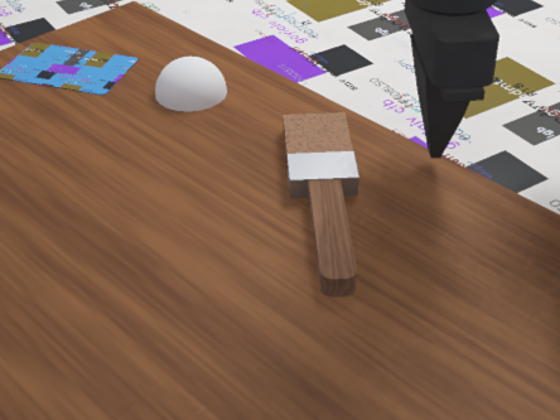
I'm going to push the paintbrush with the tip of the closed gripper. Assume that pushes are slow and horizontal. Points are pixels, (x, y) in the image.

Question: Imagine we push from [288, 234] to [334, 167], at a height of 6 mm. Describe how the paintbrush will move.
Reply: It slides along with almost no turn.
